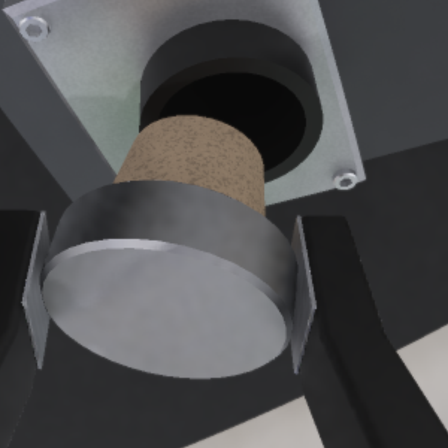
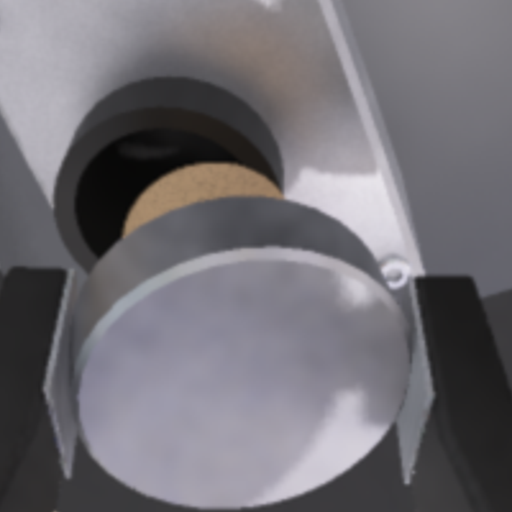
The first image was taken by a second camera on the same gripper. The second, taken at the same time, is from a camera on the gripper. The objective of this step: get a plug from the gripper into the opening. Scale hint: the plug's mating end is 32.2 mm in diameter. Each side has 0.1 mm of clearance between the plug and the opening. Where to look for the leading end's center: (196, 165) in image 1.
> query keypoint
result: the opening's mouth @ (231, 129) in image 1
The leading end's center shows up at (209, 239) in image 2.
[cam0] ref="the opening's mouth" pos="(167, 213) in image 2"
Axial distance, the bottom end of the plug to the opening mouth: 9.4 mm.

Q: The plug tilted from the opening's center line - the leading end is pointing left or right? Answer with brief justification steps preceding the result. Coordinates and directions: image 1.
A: Leading end at (196, 165)
30 mm back along its center line: (170, 286)
If it were straight, that would be at (202, 288)
The difference has a component of 31.9 px left
At about 5.57 px/mm, that's 31.9 / 5.57 = 5.7 mm
Its rear end leans asin(5.7 / 30) = 11° that way, so its leading end points right
Answer: right

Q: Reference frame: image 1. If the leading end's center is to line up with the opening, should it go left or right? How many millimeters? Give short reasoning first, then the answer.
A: Leading end at (196, 165), opening at (231, 129)
Gap along the axis ≈ 9.4 mm
Pushed straight in, it lands at (195, 133)
Its miss has a component of 36.8 px left
Scale that way ≈ 4.63 px/mm
Offset = 36.8 / 4.63 = 7.9 mm
Answer: right, 7.9 mm

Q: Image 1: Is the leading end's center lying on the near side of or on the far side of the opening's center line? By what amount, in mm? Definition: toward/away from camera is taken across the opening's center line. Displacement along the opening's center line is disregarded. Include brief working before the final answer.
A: Image 1: leading end at (196, 165), opening at (231, 129)
Image 2: leading end at (209, 239), opening at (167, 213)
Let g be the gap along the axis, d the offset away from image 1's camera, and s the offset to the right in image 1
s ≈ -7.9 mm
In image 1 it looks 6.6 mm out along the axis: 0.71 g + 0.71 d + 0.03 s = 6.6
In image 2 it looks 2.7 mm out along the axis: 0.53 g - 0.81 d + 0.26 s = 2.7
Solving: g = 9.4 mm, d = 0.3 mm
Answer: far side, 0.3 mm

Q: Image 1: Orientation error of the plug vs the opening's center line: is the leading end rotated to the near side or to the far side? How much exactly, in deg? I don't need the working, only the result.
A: far side, 1 deg

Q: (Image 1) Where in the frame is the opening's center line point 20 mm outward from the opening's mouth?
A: (238, 201)

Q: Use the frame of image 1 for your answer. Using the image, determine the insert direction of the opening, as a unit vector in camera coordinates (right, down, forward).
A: [-0.02, -0.75, 0.66]

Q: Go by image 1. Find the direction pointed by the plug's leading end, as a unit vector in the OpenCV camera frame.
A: [0.18, -0.73, 0.66]

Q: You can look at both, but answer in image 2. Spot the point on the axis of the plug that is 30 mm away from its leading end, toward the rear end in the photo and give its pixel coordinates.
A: (238, 360)

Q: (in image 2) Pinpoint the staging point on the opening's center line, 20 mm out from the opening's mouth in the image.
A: (153, 281)

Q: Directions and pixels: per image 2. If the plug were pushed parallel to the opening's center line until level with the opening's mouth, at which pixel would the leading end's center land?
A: (213, 209)

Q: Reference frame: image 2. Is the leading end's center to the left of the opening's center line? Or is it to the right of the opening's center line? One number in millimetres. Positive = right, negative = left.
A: 7.6

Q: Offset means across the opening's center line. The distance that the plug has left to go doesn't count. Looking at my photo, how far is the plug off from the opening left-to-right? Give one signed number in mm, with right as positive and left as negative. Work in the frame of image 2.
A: +7.6 mm
